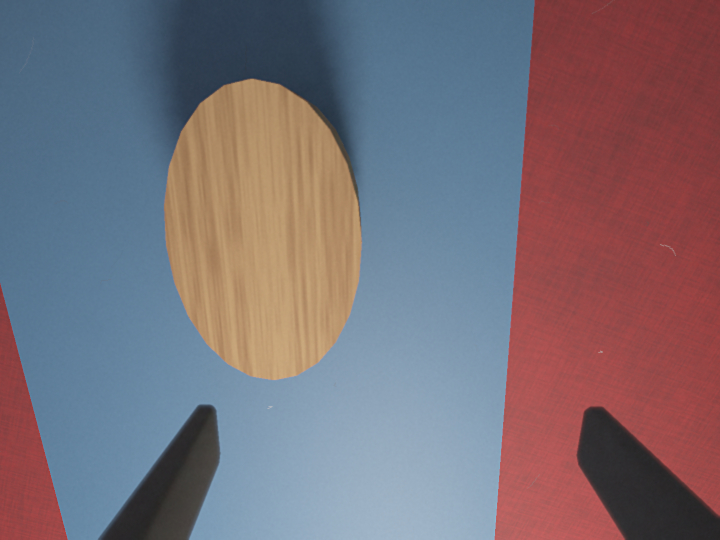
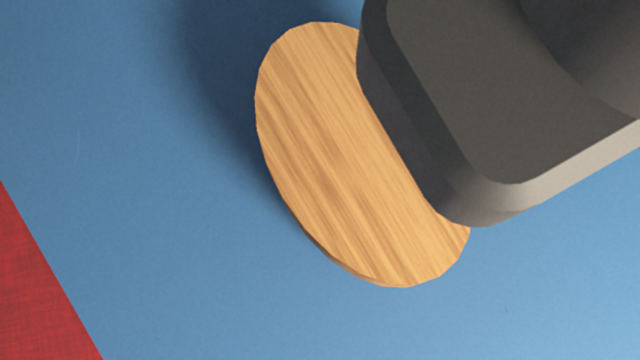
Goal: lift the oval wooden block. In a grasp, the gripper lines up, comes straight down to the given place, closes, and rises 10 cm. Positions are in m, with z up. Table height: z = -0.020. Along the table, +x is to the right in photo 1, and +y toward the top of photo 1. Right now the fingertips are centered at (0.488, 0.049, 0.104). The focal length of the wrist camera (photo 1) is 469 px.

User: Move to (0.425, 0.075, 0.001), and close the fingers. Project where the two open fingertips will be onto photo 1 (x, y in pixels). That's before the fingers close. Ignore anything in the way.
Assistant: (135, 227) and (331, 229)

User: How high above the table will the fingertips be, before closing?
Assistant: 0.021 m

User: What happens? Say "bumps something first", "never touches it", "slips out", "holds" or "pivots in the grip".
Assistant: bumps something first

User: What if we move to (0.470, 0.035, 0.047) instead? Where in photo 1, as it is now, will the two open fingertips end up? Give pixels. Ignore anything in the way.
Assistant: (218, 365) and (452, 367)

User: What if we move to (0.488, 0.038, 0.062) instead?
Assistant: (258, 380) and (515, 381)

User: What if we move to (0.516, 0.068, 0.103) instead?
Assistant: (340, 355) and (717, 357)

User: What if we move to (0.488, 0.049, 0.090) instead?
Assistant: (234, 396) and (554, 398)

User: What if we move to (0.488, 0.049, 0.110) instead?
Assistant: (211, 447) and (591, 449)
